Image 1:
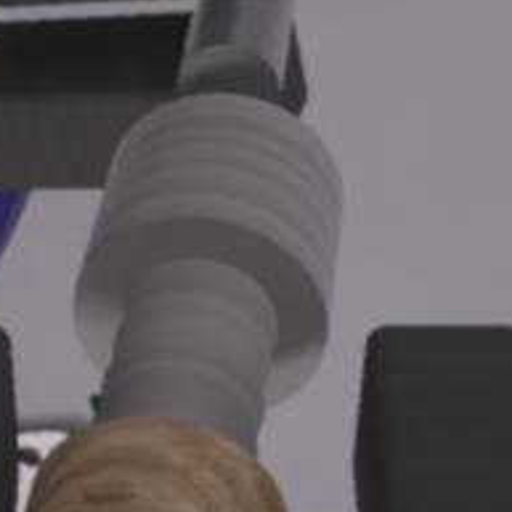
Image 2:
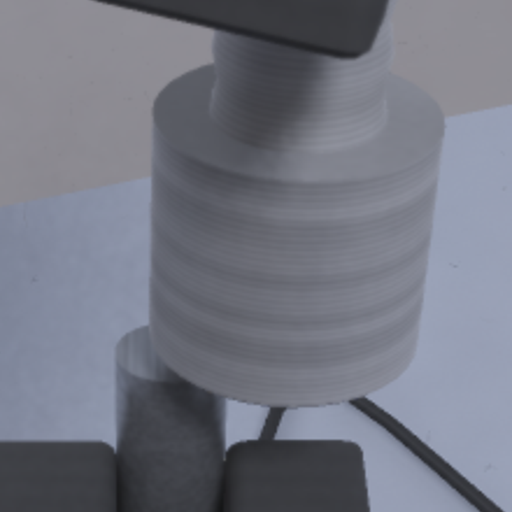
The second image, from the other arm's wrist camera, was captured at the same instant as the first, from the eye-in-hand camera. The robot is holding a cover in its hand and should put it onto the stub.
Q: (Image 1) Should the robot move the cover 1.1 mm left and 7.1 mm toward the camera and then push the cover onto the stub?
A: Yes. It's already straight, so go ahead.
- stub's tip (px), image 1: [228, 91]
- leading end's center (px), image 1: [226, 192]
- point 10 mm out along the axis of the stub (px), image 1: [214, 166]
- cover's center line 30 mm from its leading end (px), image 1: [167, 471]
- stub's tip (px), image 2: [171, 351]
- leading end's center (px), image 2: [282, 333]
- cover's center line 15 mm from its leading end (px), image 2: [297, 118]
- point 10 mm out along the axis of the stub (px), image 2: [173, 214]
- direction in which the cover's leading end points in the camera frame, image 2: [-0.01, 0.81, 0.58]
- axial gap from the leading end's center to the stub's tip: 2.2 mm
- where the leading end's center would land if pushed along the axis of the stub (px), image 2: [280, 362]
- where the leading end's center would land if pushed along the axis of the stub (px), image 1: [229, 176]
